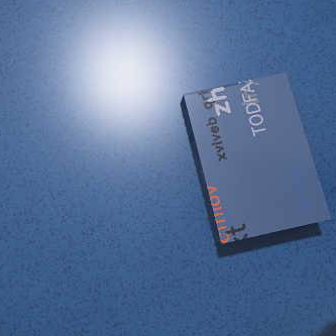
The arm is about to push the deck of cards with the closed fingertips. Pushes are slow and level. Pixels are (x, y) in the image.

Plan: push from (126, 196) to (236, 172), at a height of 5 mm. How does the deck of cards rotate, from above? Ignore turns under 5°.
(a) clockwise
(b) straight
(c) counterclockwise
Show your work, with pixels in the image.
In the image, it goes mostly right.
The center of mass is at (250, 157).
The push's line passes below the center of mass.
Pushing right, below the center of mass, turns it counterclockwise.
Answer: c
